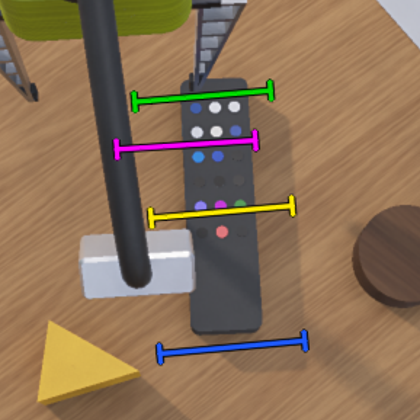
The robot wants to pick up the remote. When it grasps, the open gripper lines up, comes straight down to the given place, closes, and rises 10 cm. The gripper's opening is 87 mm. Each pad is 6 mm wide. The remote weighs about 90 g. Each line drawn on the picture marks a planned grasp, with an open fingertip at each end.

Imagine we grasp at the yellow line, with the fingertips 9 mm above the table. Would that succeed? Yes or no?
Yes
